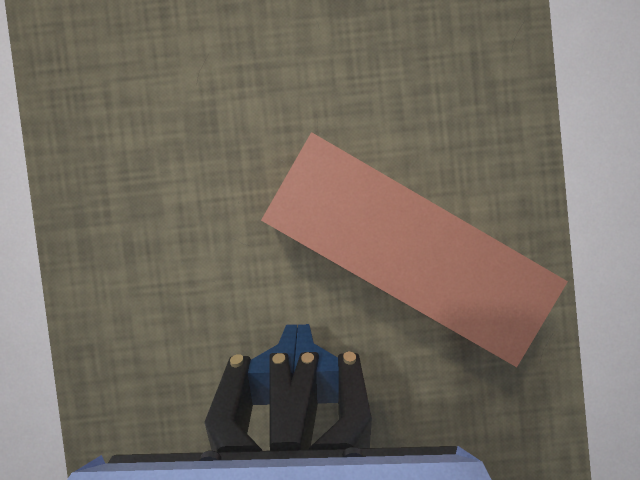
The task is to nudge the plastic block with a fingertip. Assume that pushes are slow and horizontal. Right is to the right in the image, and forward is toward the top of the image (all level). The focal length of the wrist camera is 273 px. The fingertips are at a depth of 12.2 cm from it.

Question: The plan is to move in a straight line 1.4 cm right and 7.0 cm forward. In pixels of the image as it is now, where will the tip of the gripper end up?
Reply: [329, 181]

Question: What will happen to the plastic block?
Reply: It slides, and turns clockwise by about 30° (seen from above).

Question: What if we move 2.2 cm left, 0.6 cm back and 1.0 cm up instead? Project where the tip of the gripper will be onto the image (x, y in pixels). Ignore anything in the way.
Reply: [242, 362]

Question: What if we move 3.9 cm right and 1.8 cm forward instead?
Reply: [385, 298]
